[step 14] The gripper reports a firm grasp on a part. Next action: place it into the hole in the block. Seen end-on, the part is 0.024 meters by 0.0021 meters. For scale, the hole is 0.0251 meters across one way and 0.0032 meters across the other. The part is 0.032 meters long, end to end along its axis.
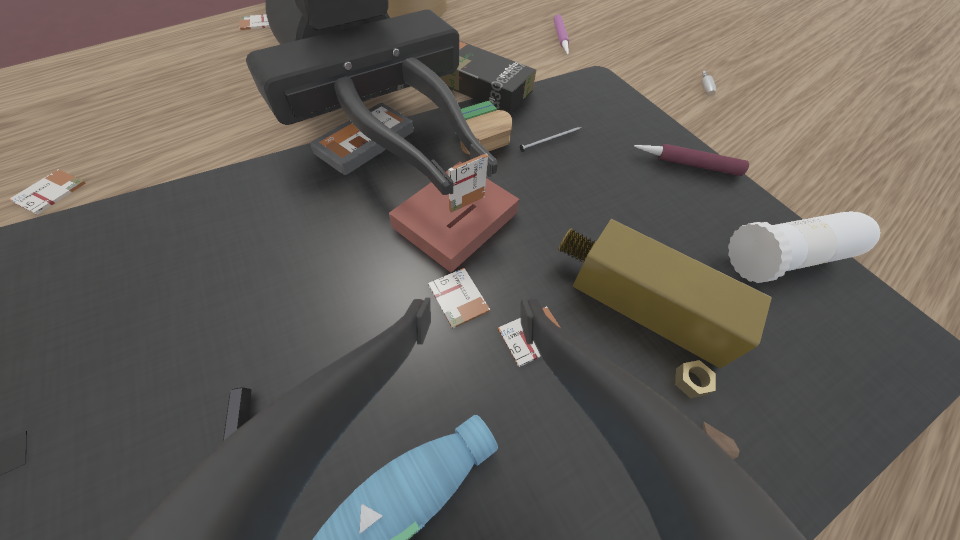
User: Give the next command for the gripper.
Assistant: Turn the part 14.7 deg counterclockwise, as seen from its back end. Move the part 3.0 mm left. Then guide it straight in.
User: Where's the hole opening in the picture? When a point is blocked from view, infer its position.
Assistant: (461, 215)
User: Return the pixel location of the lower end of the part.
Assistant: (467, 203)
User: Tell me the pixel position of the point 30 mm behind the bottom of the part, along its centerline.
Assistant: (468, 164)
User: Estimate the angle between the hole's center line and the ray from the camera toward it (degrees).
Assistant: 41.8 deg
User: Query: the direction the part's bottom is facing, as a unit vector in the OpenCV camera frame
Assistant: [-0.05, 0.56, 0.83]
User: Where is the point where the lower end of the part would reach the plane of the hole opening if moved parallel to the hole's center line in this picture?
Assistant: (466, 216)
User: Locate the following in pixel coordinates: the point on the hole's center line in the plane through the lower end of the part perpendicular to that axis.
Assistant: (462, 203)
